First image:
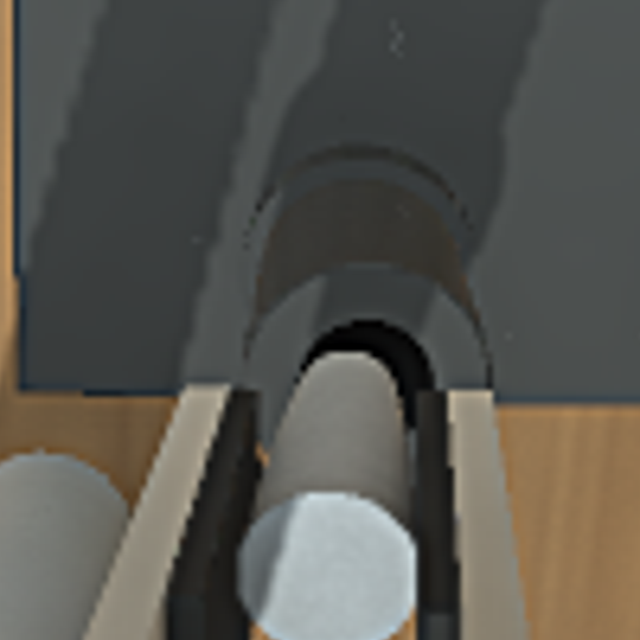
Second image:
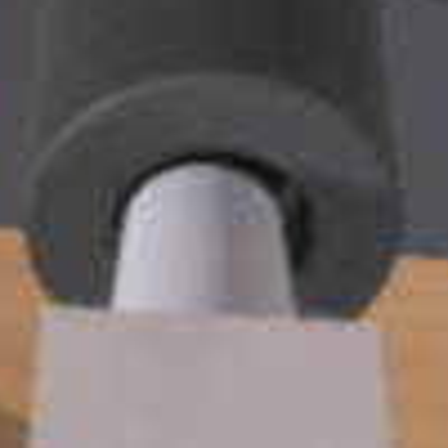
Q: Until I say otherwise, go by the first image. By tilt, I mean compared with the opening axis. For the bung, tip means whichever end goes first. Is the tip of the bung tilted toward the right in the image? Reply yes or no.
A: yes
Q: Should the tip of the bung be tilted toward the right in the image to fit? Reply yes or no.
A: no
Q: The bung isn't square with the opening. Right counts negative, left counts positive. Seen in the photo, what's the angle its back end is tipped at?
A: 2°
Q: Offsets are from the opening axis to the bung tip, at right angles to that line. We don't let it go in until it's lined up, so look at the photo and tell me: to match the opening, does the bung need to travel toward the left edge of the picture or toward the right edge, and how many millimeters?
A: Toward the right edge, 1.7 mm
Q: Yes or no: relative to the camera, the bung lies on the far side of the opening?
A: Yes
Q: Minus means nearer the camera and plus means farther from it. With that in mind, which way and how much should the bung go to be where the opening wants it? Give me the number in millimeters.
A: -0.6 mm
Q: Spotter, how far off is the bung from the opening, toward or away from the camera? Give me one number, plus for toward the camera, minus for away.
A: -0.6 mm
